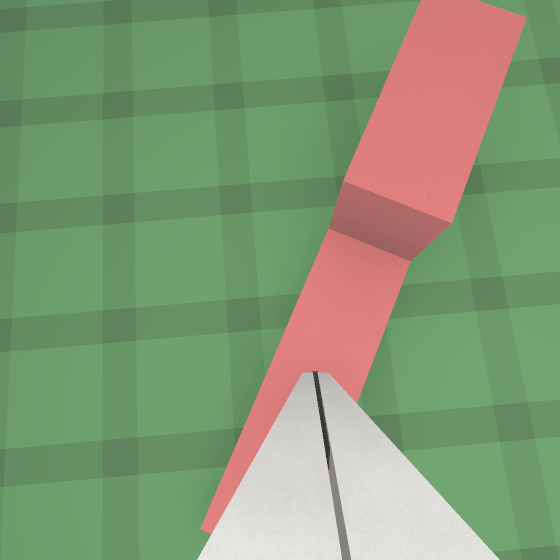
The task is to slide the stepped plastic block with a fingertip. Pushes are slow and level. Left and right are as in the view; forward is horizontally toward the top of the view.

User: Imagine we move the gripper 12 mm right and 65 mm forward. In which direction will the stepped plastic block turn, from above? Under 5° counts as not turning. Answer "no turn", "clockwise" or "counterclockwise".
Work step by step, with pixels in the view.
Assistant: The push goes from (314, 379) to (346, 183).
In the view, it goes mostly up.
The center of mass is at (390, 197). Projected to the push's height, it's at (386, 204).
The push's line passes left of the center of mass.
Pushing up, left of the center of mass, turns it clockwise.
Answer: clockwise

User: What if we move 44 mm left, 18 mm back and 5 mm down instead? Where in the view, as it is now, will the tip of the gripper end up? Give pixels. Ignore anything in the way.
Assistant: (172, 438)

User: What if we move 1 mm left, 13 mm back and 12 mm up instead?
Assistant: (315, 429)
